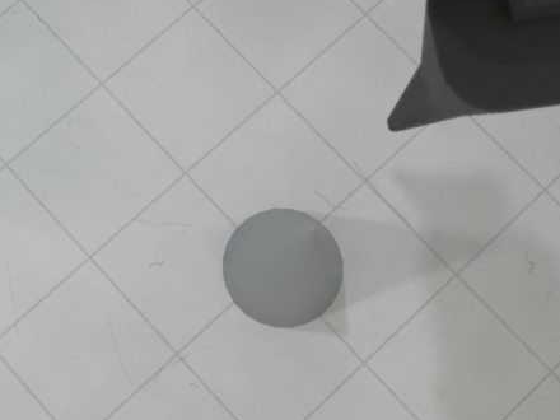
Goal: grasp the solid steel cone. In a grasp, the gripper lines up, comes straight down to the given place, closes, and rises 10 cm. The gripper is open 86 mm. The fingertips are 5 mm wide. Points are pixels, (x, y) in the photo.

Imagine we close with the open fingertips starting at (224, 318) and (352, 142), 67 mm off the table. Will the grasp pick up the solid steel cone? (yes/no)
no
